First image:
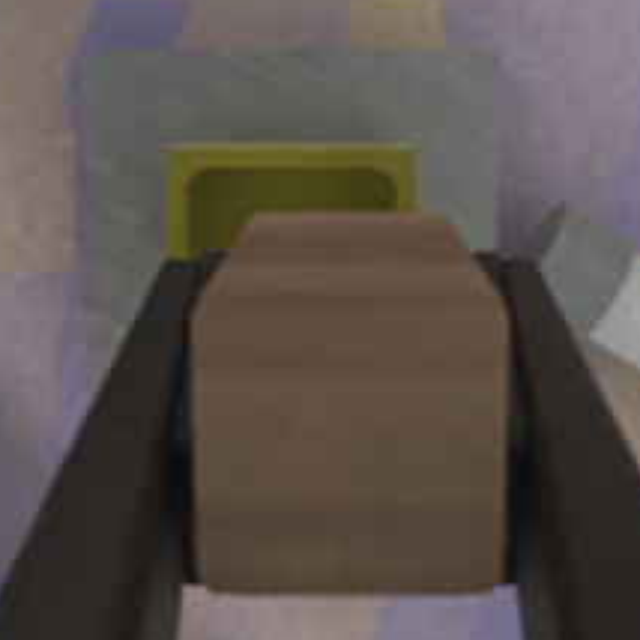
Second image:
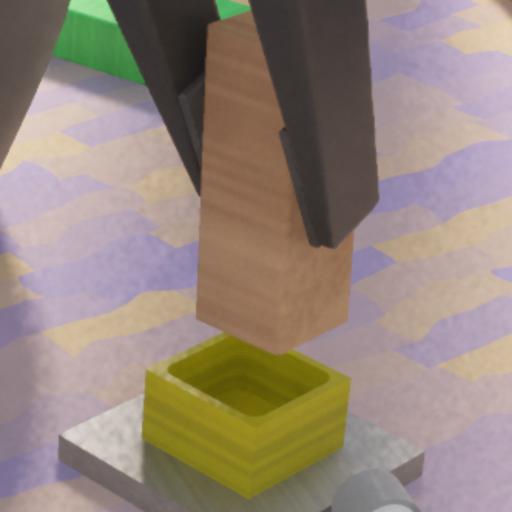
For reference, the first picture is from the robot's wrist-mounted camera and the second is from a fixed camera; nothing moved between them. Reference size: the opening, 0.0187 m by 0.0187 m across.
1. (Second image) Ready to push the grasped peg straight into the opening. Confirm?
Not yet. Swing the grasped peg's back end 2.0° right, pivoting on its tip. Shift the grasped peg 2.6 mm left and 4.3 mm to the far side. Then guide it straight in.
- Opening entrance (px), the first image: x=290, y=273
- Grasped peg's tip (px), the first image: x=349, y=314
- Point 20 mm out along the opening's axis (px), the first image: x=292, y=308
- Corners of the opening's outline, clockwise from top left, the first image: x=183, y=167, x=398, y=167, x=395, y=378, x=185, y=378
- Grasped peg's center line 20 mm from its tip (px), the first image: x=349, y=360
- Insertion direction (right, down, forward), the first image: [-0.04, -0.18, 0.98]
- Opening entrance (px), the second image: x=248, y=373
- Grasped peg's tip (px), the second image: x=271, y=318
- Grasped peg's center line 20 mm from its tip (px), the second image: x=278, y=193
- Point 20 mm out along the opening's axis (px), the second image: x=259, y=255
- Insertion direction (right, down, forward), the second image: [-0.04, 0.90, 0.42]
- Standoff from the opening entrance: 12.1 mm
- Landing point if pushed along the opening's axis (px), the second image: x=264, y=389
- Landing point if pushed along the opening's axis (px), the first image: x=343, y=293
